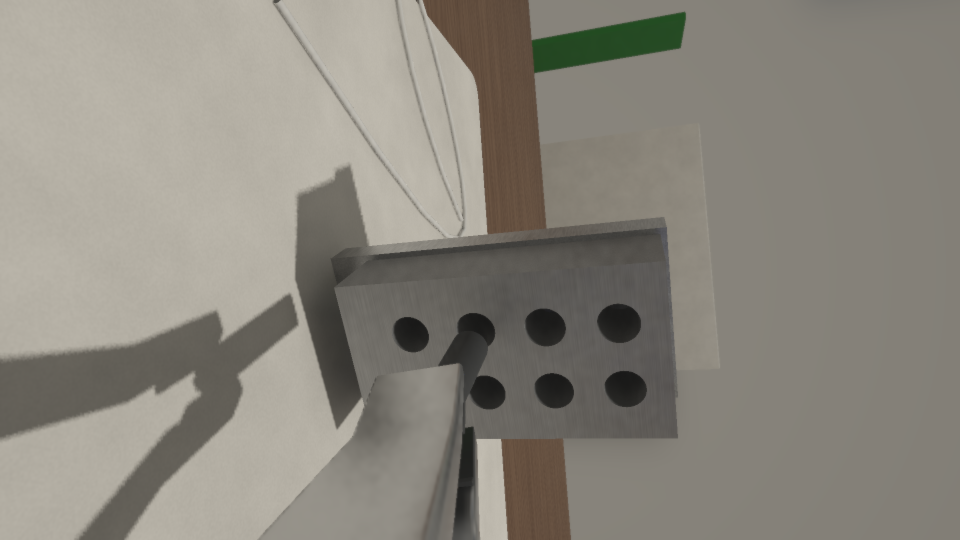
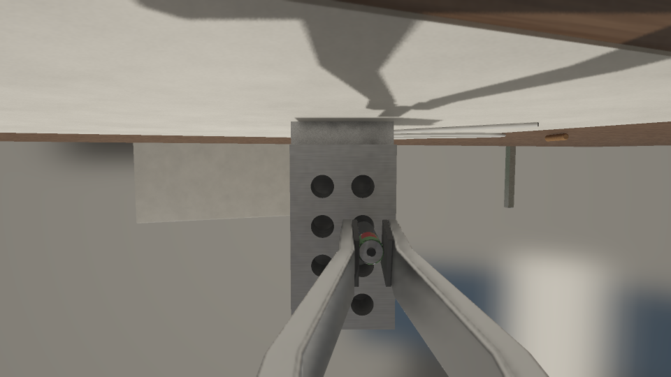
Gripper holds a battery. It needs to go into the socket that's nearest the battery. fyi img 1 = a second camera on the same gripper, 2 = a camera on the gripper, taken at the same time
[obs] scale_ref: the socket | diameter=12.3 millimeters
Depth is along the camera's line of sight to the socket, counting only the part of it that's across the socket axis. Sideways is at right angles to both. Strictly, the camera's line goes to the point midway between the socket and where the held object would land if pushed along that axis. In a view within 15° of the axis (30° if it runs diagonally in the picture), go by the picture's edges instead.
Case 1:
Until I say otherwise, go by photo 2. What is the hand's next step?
Move the battery 0.9 mm up in the image. Then slide it straight in.
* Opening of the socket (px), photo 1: [475, 331]
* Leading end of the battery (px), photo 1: [470, 346]
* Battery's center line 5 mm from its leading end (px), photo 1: [466, 354]
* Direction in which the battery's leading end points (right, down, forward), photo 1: [0.22, -0.34, 0.91]
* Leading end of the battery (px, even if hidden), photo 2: [363, 231]
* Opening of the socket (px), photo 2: [362, 226]
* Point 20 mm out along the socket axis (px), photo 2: [365, 233]
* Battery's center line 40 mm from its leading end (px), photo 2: [370, 249]
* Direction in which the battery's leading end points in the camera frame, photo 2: [0.00, -0.08, 1.00]
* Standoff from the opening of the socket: 9.9 mm
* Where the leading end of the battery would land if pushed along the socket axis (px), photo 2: [362, 228]
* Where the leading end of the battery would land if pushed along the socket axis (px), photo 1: [478, 331]
